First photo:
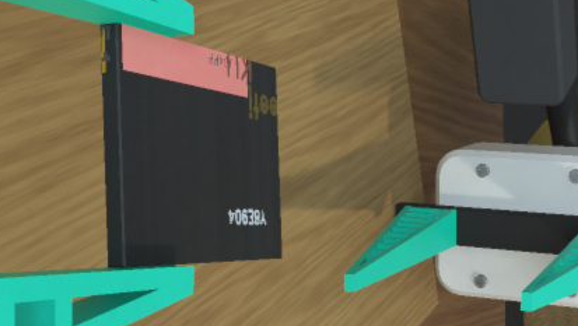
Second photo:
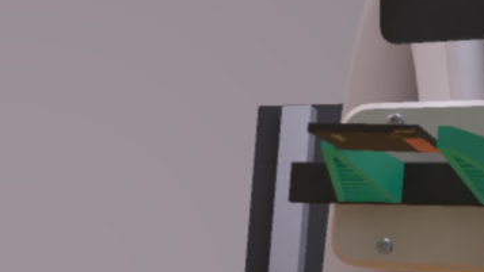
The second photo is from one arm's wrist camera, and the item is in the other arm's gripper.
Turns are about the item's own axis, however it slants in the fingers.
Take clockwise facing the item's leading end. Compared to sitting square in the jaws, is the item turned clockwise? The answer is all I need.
yes
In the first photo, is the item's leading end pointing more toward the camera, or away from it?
away
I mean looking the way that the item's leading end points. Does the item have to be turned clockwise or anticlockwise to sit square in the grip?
clockwise
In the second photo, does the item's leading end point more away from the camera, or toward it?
toward
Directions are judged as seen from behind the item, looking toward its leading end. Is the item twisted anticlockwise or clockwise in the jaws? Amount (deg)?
anticlockwise, 2°
